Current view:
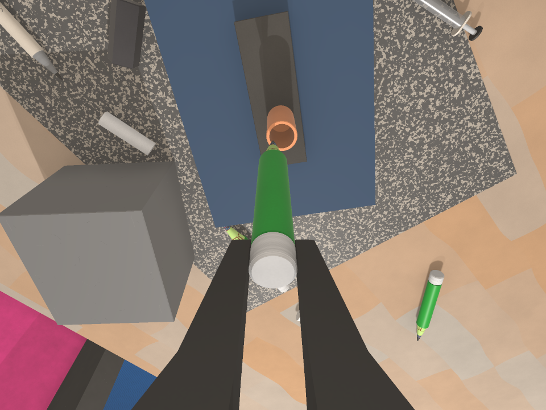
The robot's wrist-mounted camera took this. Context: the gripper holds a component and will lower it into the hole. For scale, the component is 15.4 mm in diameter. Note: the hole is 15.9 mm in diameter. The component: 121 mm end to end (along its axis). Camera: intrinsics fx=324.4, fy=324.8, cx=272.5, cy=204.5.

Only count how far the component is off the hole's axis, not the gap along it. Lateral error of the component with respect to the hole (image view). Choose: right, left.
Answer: Left
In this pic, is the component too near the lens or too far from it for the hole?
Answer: Too far
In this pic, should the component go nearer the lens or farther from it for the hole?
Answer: Nearer
